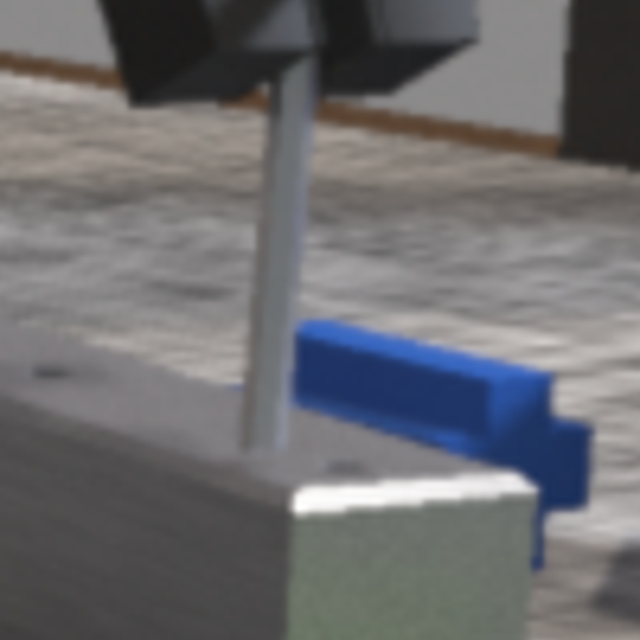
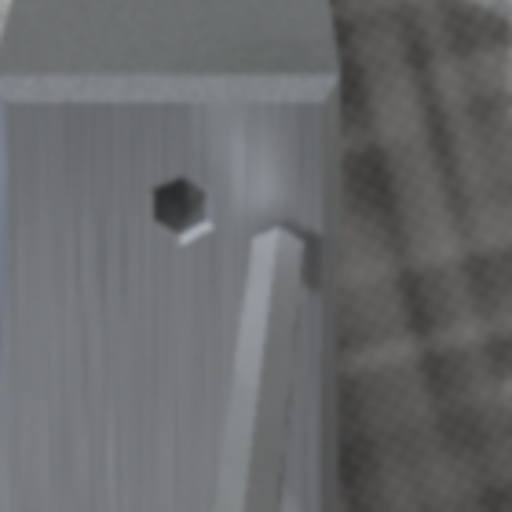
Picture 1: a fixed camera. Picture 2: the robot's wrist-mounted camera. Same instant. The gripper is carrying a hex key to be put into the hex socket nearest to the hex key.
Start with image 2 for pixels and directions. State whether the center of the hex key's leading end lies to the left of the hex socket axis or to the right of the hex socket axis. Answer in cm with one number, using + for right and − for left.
0.70
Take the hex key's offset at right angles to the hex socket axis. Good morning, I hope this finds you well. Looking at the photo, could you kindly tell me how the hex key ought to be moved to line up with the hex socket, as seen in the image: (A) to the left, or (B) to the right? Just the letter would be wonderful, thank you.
A
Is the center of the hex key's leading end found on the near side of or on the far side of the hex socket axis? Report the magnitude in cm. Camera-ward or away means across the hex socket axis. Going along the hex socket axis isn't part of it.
0.25 cm to the far side
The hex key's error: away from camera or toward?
Away from the camera.
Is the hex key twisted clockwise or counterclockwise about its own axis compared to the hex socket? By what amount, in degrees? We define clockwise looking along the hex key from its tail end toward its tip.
0°
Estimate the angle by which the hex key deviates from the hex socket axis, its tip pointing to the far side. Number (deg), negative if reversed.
-6
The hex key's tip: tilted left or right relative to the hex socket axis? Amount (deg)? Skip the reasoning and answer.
6° right
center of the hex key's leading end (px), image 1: (261, 451)
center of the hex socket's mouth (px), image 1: (343, 466)
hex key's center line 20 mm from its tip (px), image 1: (281, 219)
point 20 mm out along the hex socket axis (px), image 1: (356, 237)
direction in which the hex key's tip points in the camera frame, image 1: [-0.07, 0.99, 0.15]
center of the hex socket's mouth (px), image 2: (180, 209)
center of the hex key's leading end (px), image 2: (278, 250)
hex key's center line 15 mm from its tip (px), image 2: (260, 396)
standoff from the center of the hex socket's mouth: 0.13 cm
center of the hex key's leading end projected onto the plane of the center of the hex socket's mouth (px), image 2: (277, 240)
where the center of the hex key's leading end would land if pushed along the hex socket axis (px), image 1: (260, 466)
